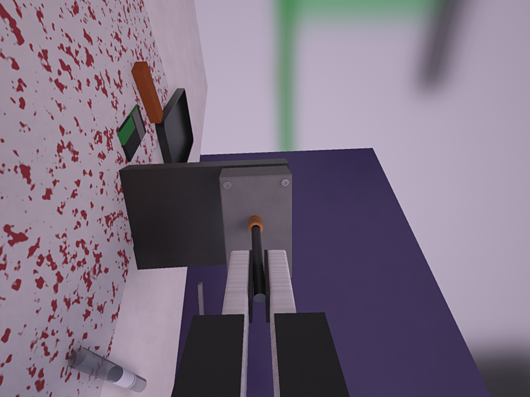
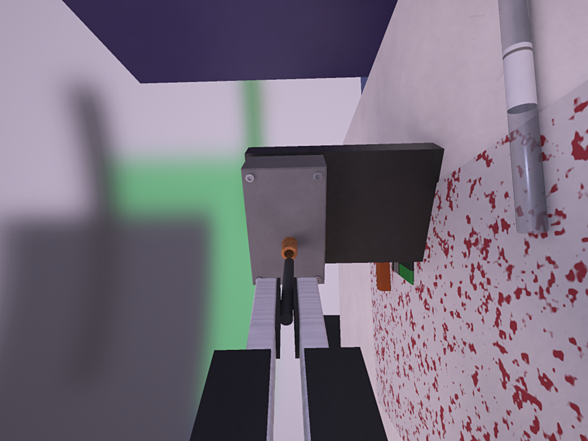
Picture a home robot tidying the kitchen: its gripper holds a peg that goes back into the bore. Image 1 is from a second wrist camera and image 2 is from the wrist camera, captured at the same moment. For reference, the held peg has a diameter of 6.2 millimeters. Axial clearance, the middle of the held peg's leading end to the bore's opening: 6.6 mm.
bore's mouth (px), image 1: [255, 229]
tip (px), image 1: [255, 230]
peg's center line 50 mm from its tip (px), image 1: [259, 282]
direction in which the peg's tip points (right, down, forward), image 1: [-0.06, -0.46, 0.89]
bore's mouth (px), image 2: [289, 253]
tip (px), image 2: [289, 262]
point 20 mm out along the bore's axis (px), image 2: [288, 271]
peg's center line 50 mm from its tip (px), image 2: [286, 306]
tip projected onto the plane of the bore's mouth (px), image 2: [289, 256]
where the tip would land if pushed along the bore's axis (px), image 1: [255, 226]
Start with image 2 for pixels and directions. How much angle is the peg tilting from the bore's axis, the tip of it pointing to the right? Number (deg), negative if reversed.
0
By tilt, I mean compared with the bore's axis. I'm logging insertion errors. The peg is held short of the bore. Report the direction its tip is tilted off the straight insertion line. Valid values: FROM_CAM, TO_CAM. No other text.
FROM_CAM
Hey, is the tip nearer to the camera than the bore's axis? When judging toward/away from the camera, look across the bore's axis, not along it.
no
